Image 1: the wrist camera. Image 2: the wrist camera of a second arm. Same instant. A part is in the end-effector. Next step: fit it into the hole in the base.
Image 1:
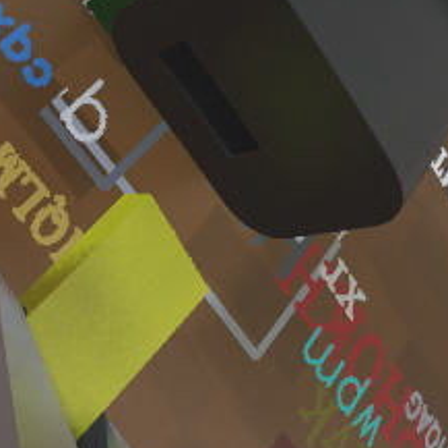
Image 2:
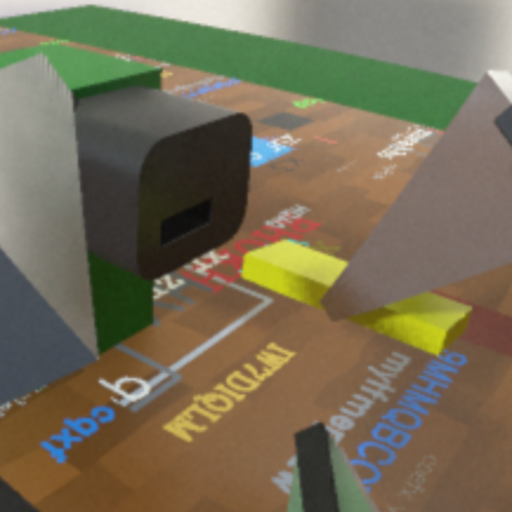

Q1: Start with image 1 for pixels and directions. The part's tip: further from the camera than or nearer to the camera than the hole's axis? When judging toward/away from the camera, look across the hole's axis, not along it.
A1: Further
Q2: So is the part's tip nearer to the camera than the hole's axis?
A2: No
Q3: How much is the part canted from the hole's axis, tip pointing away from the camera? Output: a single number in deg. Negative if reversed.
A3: 0.0
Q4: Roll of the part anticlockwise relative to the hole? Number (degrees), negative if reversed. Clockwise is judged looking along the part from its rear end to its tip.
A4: -8.9
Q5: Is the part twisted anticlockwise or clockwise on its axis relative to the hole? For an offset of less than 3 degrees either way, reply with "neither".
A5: Clockwise
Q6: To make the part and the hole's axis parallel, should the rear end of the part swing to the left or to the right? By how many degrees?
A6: 0.0 degrees
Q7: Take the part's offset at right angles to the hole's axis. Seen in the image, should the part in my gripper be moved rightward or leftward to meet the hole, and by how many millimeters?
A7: Leftward, 10 mm
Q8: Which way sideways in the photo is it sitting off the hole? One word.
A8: right
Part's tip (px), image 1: [168, 242]
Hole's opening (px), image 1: [208, 100]
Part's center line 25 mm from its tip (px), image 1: [55, 362]
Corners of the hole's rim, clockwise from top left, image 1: [156, 53], [183, 39], [260, 149], [231, 157]
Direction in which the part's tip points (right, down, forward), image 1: [0.66, -0.64, 0.39]
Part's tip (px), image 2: [263, 257]
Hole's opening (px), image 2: [187, 221]
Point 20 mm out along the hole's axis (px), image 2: [257, 249]
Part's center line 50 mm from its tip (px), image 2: [453, 329]
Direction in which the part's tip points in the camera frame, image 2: [-0.79, -0.27, 0.55]
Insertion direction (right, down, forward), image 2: [-0.79, -0.27, 0.55]
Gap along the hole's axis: 13 mm
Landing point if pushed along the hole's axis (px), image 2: [219, 240]
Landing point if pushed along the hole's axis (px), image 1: [220, 185]
